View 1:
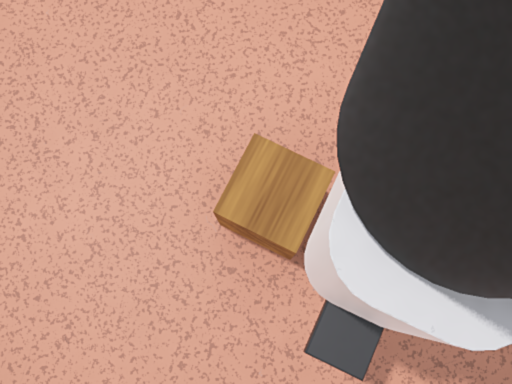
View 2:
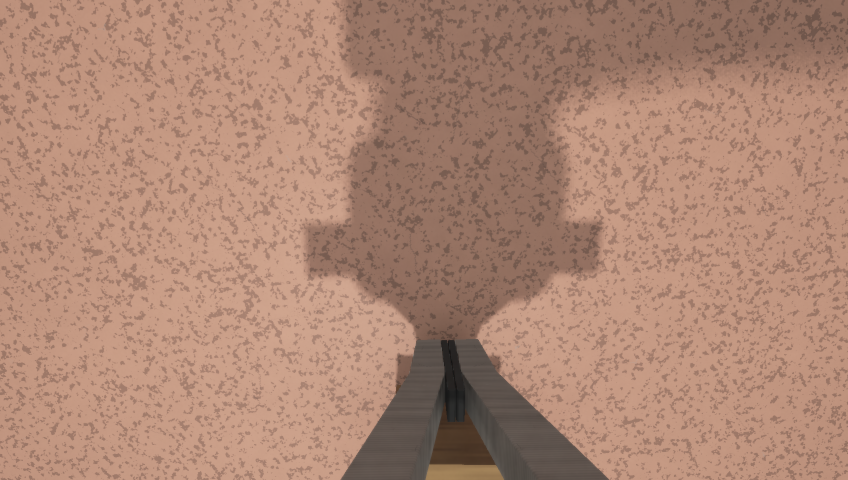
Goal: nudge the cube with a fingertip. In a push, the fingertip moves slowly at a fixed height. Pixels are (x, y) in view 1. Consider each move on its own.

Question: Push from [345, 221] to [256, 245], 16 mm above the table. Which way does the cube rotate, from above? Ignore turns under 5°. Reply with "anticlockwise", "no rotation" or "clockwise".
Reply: clockwise

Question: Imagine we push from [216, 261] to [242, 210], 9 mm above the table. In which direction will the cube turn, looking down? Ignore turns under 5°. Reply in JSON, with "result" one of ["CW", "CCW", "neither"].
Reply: {"result": "CW"}

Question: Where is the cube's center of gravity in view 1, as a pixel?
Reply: [273, 200]

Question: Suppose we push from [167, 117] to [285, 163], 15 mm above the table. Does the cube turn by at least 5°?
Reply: Yes

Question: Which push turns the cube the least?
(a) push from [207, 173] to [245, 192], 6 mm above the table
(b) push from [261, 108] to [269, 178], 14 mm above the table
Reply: (a)
